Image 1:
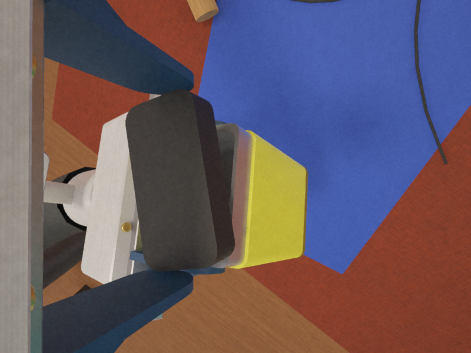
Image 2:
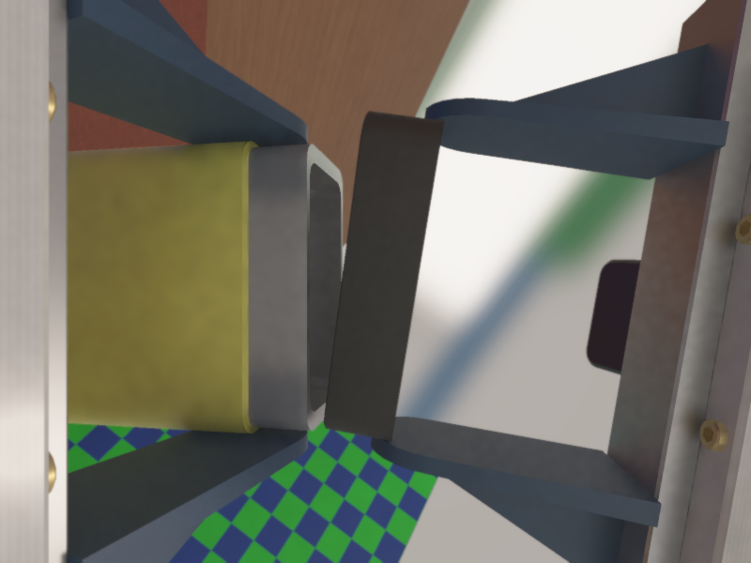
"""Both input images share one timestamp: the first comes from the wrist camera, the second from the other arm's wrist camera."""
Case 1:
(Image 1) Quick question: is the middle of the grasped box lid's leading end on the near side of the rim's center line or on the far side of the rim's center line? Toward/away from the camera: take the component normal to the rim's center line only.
Far side
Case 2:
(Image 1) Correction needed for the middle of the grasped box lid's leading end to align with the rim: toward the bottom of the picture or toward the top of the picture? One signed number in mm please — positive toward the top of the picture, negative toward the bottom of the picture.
-2.6
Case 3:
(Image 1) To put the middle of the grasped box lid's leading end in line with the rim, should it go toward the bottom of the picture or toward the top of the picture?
Down
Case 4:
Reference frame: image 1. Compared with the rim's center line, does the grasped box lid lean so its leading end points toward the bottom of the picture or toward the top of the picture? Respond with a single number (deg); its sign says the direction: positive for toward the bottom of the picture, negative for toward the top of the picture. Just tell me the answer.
-8
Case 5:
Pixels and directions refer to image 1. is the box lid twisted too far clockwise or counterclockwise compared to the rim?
counterclockwise
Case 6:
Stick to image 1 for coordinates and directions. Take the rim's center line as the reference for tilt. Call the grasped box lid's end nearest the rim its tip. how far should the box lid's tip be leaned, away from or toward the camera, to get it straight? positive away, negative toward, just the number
-7°
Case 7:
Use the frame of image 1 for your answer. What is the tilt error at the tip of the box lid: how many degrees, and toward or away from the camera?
7° away from the camera
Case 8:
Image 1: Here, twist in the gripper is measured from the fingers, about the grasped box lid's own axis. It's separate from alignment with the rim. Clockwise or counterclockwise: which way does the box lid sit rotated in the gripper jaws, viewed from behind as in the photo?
Counterclockwise
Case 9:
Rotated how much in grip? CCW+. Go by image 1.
+11°
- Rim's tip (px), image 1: (205, 192)
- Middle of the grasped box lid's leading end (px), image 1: (189, 181)
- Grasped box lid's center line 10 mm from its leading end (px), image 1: (172, 181)
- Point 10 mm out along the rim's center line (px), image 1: (188, 188)
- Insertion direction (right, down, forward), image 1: [0.50, 0.17, 0.85]
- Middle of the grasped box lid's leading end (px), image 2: (355, 271)
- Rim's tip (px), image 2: (327, 287)
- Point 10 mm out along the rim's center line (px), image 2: (374, 287)
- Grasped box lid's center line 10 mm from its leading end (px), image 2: (404, 279)
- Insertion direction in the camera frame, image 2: [-0.99, 0.00, 0.17]
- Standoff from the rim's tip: 6.6 mm
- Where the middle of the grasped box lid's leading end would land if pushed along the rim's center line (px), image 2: (323, 271)
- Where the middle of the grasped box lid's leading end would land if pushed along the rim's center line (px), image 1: (200, 184)
